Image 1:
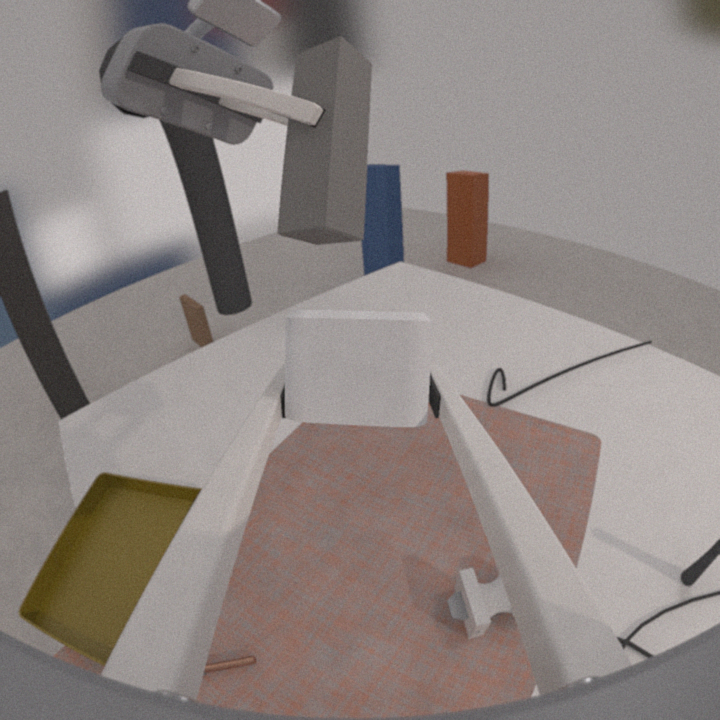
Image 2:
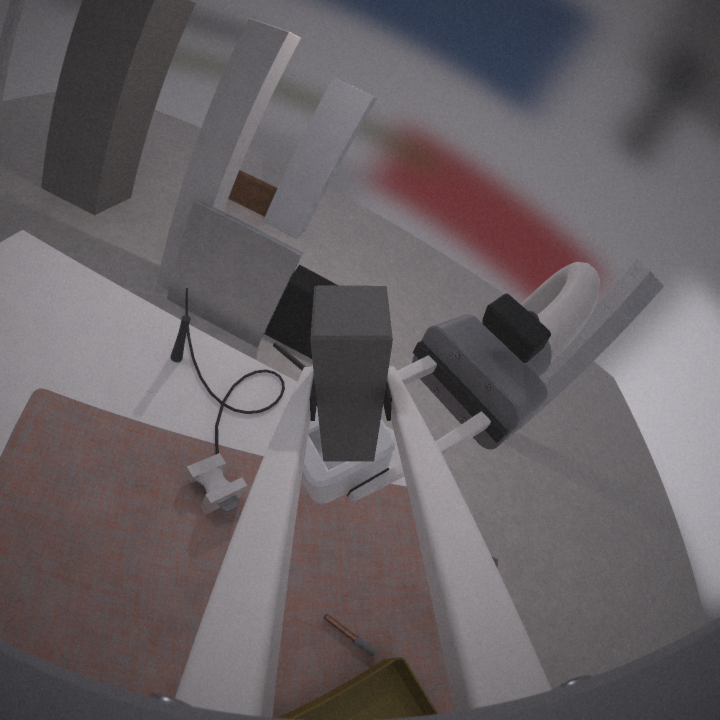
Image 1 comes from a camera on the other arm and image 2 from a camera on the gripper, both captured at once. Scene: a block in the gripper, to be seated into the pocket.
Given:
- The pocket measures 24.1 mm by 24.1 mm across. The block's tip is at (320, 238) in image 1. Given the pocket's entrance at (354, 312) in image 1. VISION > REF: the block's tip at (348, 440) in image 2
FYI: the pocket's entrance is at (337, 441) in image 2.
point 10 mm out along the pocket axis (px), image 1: (355, 284)
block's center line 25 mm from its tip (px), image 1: (324, 175)
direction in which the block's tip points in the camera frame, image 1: [-0.05, 0.99, 0.11]
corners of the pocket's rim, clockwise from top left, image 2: (307, 432), (346, 414), (368, 449), (328, 469)
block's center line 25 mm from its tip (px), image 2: (348, 412)
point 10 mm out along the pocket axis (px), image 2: (337, 432)
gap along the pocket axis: 27.2 mm
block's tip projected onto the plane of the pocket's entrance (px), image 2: (346, 462)
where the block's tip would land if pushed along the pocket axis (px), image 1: (318, 311)
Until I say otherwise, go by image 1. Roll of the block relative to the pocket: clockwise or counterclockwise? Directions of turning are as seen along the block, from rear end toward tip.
clockwise
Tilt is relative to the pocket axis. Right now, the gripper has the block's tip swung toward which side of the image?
Left
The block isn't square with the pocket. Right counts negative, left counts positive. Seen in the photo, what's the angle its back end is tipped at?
-1.5°
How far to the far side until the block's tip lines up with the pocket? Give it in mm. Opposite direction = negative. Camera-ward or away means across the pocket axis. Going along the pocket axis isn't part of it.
-3.7
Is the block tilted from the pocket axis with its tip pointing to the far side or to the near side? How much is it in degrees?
0.2° to the near side
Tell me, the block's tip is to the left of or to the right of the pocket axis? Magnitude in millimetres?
12.9 mm left
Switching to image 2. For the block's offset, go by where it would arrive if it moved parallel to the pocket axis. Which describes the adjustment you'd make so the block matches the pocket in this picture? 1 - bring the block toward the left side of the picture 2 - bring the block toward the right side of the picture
1
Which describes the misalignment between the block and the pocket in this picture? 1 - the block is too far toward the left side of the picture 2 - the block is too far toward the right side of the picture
2
